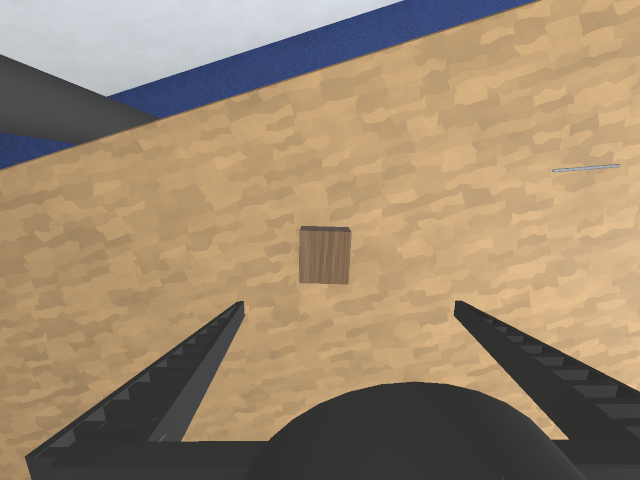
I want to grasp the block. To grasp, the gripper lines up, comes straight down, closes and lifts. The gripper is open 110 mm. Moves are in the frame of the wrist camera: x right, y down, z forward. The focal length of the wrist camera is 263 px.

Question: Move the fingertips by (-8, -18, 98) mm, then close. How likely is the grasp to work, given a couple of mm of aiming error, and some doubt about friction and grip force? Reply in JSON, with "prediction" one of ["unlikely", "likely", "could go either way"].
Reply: {"prediction": "could go either way"}
